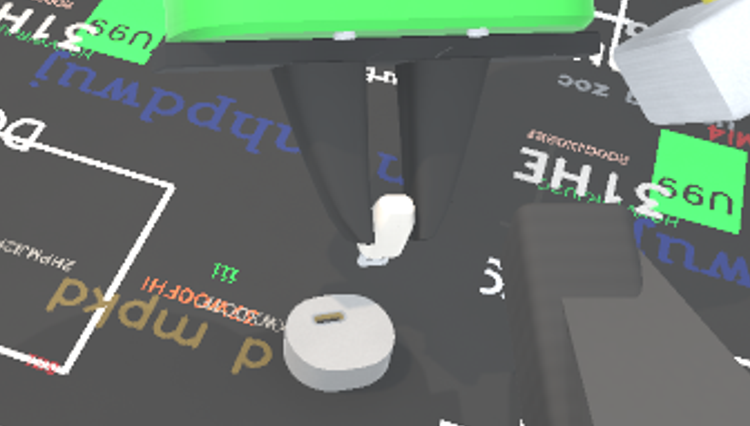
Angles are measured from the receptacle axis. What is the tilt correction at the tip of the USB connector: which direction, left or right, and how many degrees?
Right, 7°
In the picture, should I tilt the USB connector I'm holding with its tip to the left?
No
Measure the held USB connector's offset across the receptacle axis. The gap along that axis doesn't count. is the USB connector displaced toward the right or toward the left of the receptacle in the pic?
toward the right
